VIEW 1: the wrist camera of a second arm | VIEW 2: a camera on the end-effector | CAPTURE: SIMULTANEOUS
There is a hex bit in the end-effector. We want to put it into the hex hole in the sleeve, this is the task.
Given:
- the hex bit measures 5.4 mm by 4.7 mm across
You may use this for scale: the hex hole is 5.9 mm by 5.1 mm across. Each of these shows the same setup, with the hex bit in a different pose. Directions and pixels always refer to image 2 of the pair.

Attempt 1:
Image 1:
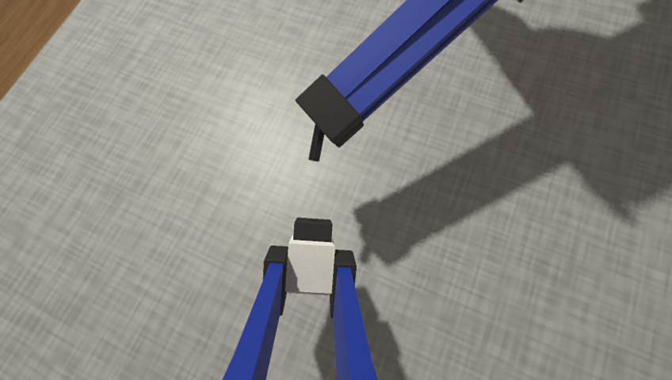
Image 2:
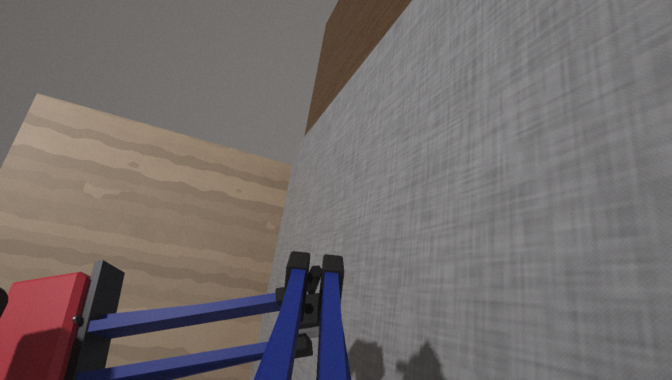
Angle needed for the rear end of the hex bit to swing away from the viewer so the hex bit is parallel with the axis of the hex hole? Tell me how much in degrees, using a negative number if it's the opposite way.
6
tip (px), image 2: (311, 289)

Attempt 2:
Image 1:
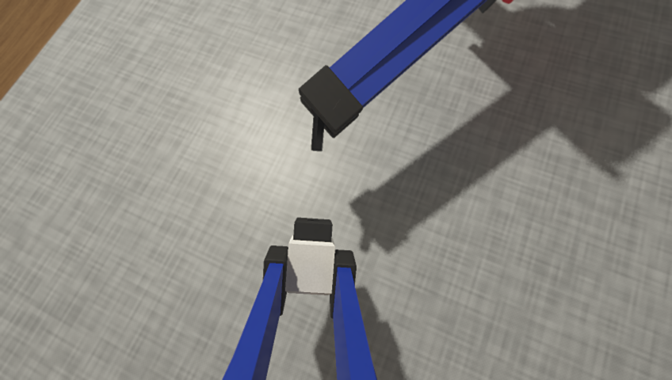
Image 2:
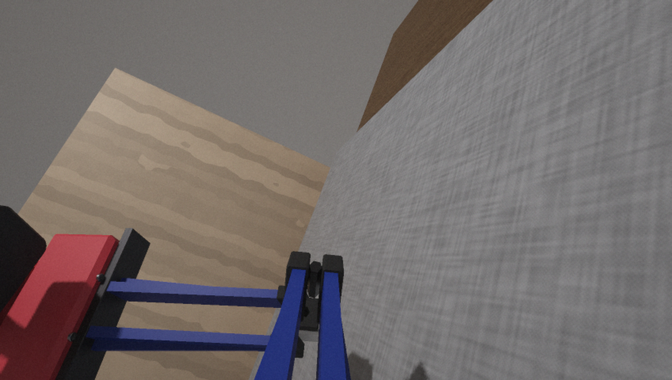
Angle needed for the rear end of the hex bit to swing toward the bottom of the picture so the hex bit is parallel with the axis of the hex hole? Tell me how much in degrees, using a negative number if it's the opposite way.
0
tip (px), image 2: (313, 292)

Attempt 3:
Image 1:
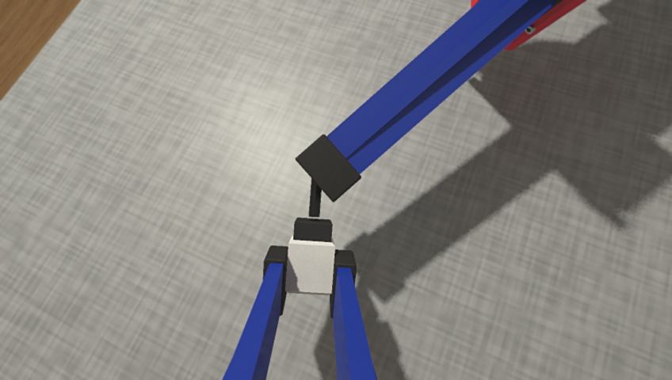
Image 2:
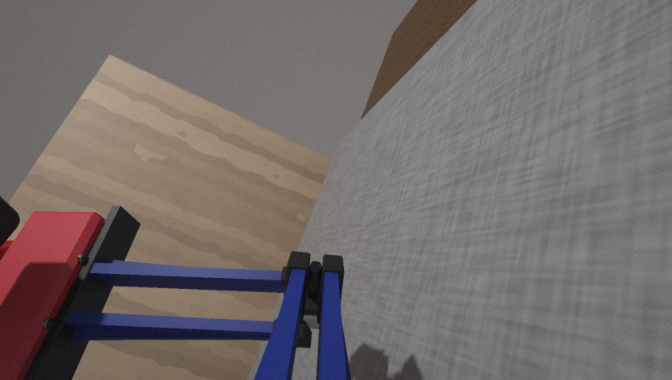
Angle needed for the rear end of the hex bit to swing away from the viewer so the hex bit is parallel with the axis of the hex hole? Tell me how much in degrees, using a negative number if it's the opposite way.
0
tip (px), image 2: (312, 292)

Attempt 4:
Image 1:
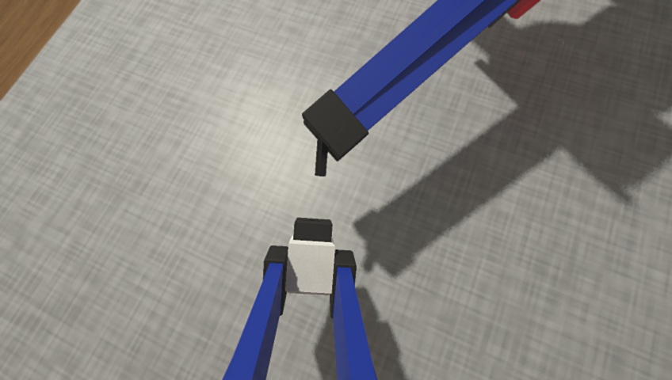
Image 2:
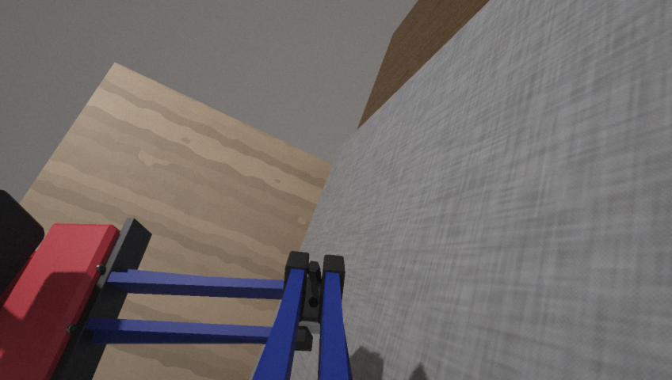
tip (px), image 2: (317, 293)

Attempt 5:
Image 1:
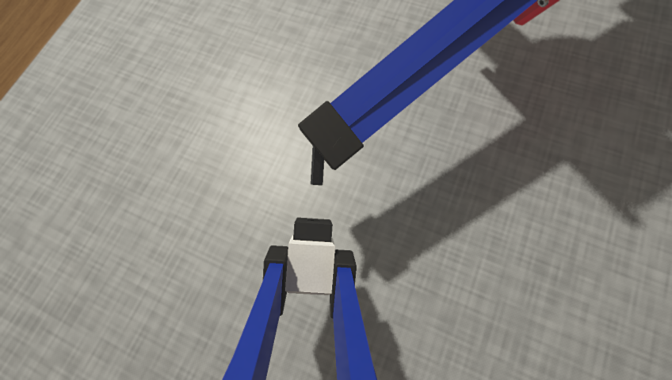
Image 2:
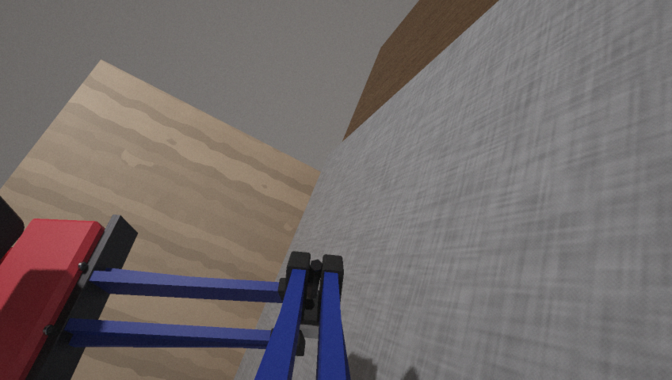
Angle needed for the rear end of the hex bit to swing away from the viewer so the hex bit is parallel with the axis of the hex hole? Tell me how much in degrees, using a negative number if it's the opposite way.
-1
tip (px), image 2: (311, 294)
